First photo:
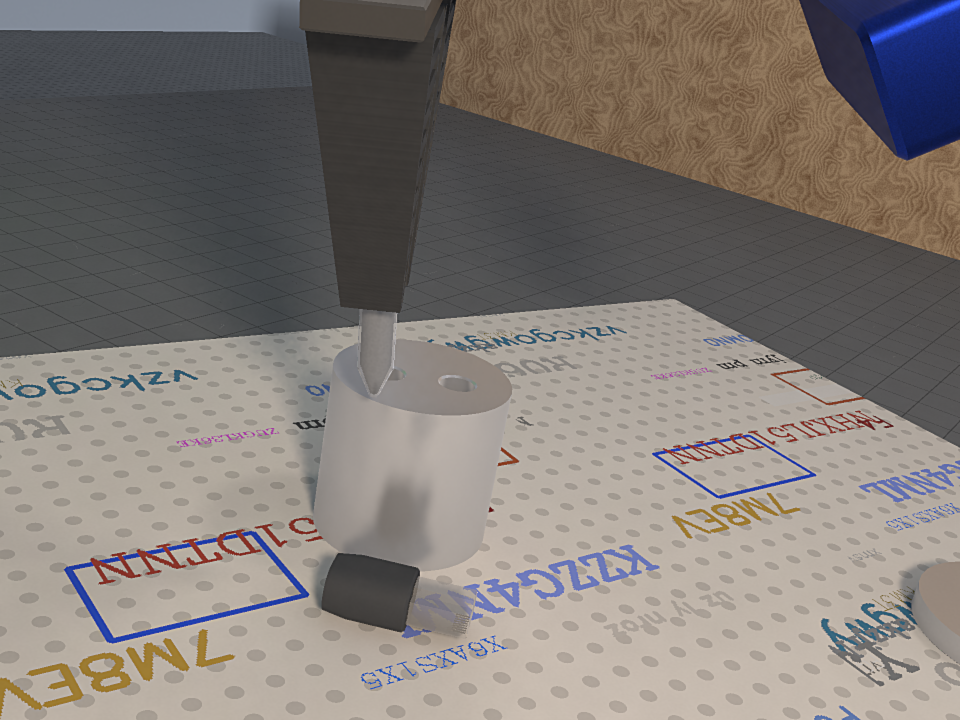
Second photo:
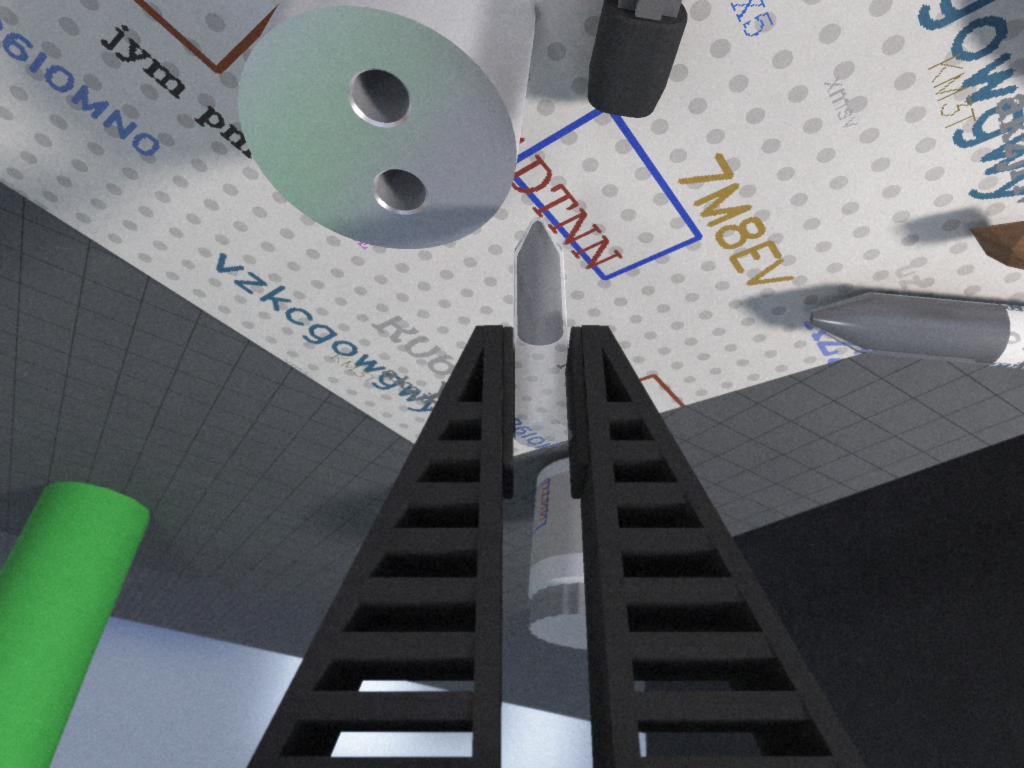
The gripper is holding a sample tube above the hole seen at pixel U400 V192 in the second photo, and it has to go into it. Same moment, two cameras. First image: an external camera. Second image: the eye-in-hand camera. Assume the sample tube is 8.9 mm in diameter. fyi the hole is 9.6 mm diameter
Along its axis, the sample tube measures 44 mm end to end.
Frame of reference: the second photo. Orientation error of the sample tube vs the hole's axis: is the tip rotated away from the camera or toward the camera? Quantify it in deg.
toward, 3 degrees

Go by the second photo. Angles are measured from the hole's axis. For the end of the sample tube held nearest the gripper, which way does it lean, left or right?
right

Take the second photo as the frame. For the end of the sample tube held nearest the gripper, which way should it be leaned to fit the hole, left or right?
left

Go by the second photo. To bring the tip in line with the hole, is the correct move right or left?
left

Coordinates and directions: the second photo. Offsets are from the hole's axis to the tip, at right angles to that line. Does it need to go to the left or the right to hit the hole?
left
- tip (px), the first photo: (373, 395)
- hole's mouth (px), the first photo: (386, 372)
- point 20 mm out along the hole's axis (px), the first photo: (397, 302)
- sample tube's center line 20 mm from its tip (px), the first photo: (377, 321)
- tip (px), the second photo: (537, 221)
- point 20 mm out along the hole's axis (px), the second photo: (378, 269)
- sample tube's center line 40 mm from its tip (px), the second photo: (542, 414)
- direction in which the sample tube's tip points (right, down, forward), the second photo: [0.00, -0.86, 0.51]
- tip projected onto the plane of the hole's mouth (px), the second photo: (539, 204)
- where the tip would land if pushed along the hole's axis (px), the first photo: (371, 412)
